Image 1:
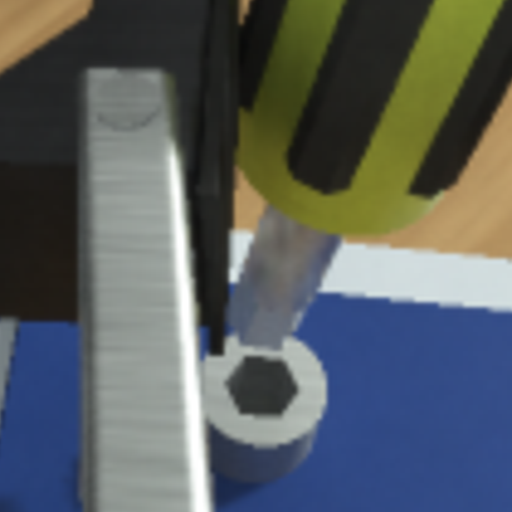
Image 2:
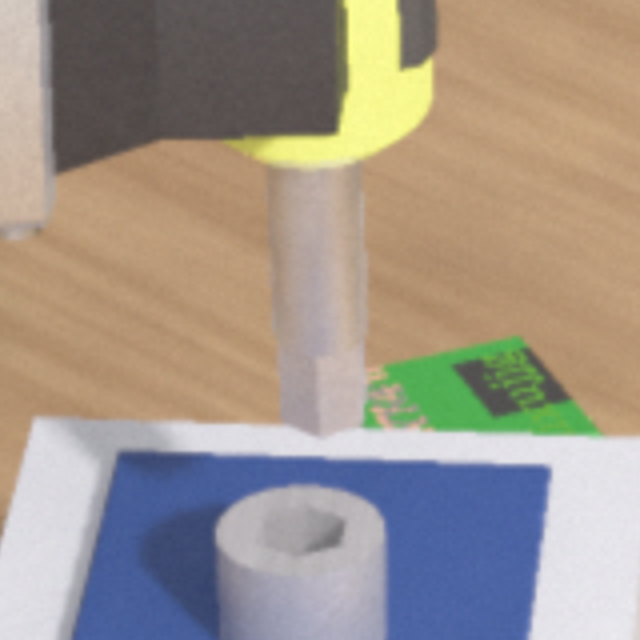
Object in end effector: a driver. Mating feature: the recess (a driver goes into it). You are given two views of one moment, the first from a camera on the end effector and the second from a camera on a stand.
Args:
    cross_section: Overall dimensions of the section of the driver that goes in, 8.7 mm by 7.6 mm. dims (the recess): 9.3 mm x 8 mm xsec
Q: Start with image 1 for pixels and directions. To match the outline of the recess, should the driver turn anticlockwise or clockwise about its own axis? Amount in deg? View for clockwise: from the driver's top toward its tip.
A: 1° clockwise
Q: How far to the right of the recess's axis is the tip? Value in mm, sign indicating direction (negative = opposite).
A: -1.8
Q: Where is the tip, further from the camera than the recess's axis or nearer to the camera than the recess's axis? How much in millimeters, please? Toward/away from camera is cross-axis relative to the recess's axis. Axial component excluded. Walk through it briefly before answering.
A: Image 1: tip at [260, 321], recess at [262, 386]
Image 2: tip at [323, 414], recess at [300, 530]
Let g be the gap along the axis, d the offset away from image 1's camera, and s the offset to the right in image 1
s ≈ -1.8 mm
In image 1 it looks 7.2 mm out along the axis: 0.45 g + 0.89 d + 0.01 s = 7.2
In image 2 it looks 10.8 mm out along the axis: 0.84 g - 0.13 d - 0.52 s = 10.8
Solving: g = 12.1 mm, d = 2.0 mm
Final answer: 2.0 mm further
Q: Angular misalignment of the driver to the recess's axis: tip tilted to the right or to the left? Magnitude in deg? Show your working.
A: Tip at [260, 321]
50 mm back along its center line: [379, 49]
If it were straight, that would be at [316, 39]
The difference has a component of 64.0 px to the right
At about 11.57 px/mm, that's 64.0 / 11.57 = 5.5 mm
Its top leans asin(5.5 / 50) = 6° that way, so its tip points to the left
Final answer: 6° left
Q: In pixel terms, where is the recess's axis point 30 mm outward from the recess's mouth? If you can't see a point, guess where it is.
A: [291, 257]
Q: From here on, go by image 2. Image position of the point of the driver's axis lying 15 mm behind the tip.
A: [318, 285]
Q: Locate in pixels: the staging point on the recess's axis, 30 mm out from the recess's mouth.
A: [293, 254]
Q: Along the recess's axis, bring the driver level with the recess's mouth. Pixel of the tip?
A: [326, 522]
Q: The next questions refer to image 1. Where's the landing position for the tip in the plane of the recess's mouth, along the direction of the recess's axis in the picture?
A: [250, 368]
